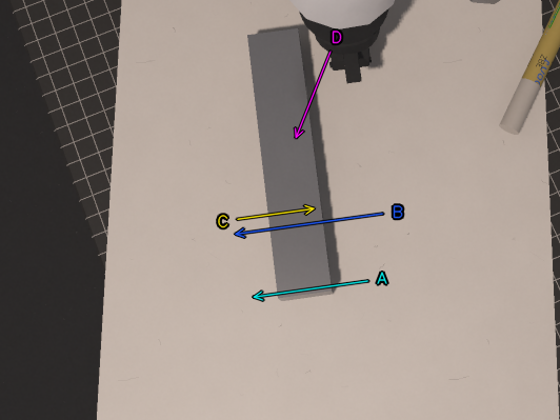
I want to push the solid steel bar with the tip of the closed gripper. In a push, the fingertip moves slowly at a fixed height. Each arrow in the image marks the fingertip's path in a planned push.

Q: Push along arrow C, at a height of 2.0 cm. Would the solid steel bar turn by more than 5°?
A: Yes.
